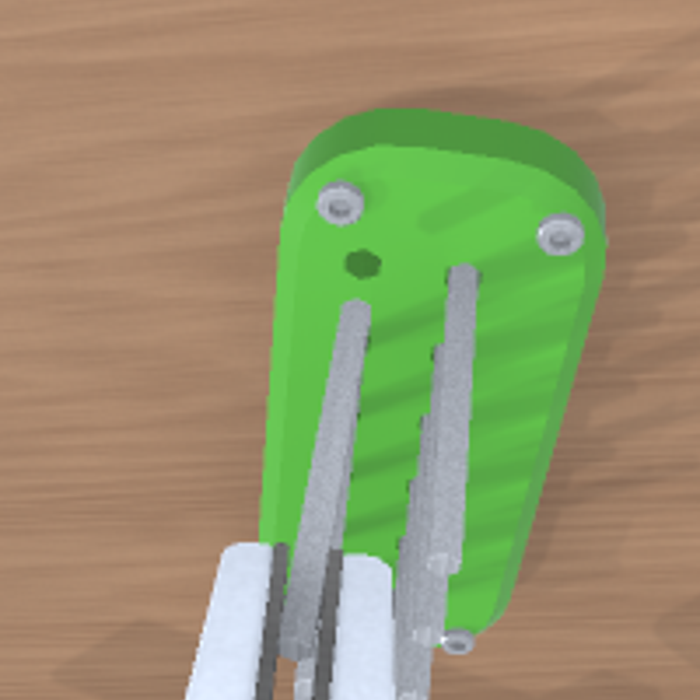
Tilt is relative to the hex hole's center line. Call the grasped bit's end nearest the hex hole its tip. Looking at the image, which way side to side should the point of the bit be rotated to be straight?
Left

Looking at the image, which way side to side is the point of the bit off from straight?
Right

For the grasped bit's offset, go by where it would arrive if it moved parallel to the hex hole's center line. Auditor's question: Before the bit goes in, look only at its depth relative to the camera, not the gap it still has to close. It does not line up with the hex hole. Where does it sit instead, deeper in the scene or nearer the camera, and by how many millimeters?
Nearer the camera, 1.7 mm

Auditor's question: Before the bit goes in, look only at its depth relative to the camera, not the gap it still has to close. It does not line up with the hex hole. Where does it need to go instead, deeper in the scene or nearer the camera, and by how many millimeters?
Deeper in the scene, 1.7 mm
